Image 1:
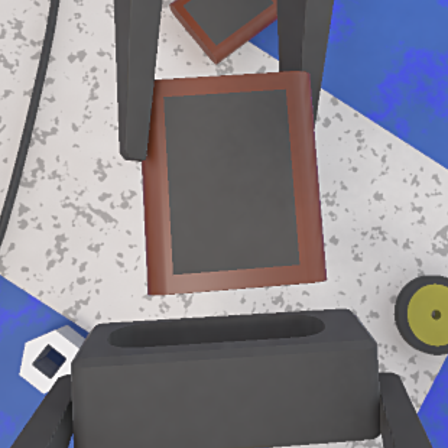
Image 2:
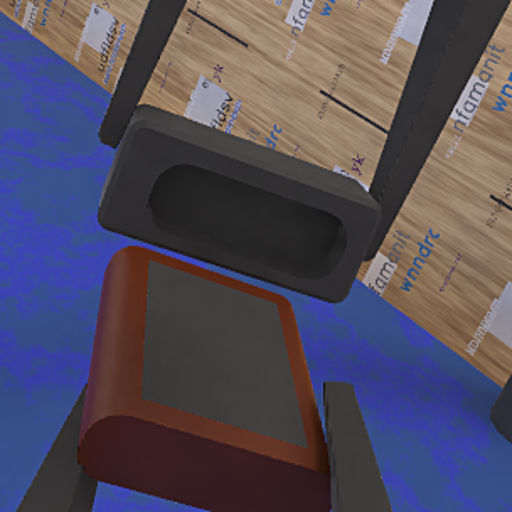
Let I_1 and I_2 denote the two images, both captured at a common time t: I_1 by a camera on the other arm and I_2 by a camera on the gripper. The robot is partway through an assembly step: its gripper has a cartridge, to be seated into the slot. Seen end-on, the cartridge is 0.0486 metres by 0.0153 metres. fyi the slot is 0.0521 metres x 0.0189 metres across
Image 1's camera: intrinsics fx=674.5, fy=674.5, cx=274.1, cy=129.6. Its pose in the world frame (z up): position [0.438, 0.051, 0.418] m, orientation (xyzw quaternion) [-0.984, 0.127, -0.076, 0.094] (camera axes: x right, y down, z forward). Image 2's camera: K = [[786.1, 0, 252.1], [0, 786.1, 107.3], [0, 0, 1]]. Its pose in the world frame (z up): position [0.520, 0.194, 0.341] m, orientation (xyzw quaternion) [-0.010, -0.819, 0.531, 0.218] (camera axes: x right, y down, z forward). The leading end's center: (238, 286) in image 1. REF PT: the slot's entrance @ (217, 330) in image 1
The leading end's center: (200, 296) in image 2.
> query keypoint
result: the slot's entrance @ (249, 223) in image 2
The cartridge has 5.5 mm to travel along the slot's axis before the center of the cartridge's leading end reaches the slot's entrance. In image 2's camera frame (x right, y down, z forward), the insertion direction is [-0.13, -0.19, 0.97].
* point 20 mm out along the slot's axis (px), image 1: (214, 247)
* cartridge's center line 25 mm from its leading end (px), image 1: (232, 194)
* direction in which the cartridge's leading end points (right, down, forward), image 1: [0.07, 0.99, -0.14]
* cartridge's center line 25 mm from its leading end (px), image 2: (204, 360)
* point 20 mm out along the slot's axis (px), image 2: (260, 253)
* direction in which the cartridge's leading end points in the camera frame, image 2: [-0.10, -0.34, 0.94]
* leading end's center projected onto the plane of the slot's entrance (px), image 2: (199, 286)
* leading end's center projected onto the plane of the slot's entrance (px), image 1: (238, 306)

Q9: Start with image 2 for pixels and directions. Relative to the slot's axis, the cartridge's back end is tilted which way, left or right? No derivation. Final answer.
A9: left

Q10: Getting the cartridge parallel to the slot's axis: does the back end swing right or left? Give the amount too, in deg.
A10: 3.5 degrees right

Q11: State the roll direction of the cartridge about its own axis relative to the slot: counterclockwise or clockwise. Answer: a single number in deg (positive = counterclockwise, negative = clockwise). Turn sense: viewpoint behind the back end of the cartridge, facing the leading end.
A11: -1.9

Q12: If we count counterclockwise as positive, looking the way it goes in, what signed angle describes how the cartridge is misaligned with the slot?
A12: -1.9°

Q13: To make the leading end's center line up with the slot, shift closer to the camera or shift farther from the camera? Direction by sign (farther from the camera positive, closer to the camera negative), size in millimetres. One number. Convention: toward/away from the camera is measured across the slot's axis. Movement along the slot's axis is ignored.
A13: -13.1

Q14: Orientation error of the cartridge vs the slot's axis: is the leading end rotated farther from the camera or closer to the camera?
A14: closer

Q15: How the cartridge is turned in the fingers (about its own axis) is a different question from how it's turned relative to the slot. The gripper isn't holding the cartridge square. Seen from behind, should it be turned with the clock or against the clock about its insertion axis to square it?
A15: It should be turned against the clock.

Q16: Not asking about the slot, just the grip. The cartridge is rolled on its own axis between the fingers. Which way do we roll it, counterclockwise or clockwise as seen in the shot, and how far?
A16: Counterclockwise, 25.2°

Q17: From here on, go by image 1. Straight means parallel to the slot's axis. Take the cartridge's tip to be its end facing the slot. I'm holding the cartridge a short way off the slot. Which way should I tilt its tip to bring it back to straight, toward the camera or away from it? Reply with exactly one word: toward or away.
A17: away

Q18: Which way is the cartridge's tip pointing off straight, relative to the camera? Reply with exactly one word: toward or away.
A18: toward
